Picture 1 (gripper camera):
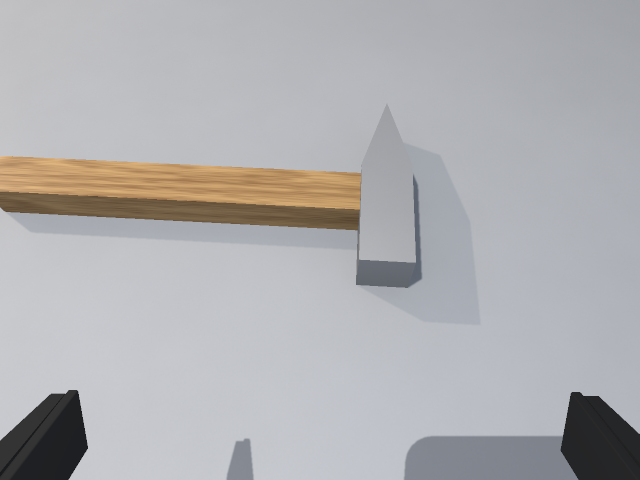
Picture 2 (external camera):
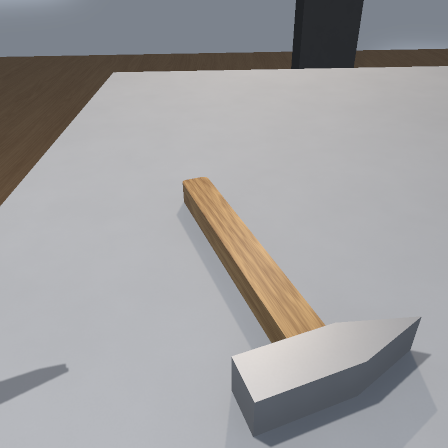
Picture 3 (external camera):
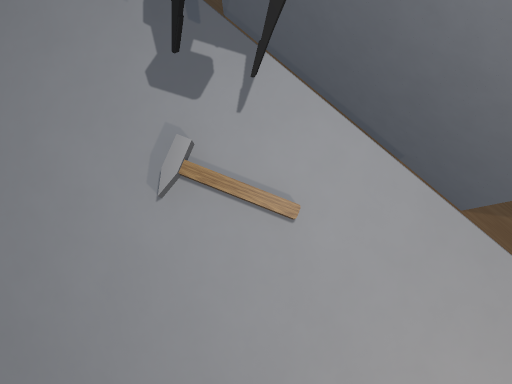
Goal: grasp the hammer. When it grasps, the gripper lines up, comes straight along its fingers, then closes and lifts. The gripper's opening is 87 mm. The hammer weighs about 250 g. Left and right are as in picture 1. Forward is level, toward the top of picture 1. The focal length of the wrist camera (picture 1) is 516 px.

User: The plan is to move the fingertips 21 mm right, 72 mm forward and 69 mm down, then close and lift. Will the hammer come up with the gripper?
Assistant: No

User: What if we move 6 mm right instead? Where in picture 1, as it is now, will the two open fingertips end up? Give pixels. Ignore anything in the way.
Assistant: (115, 418) and (595, 420)

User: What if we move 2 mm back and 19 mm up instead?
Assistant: (30, 405) and (619, 407)

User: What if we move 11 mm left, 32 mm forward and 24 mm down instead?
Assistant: (107, 310) and (451, 311)

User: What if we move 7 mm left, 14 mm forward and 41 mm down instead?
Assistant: (133, 399) and (463, 400)

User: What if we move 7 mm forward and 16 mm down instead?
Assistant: (121, 404) and (526, 405)
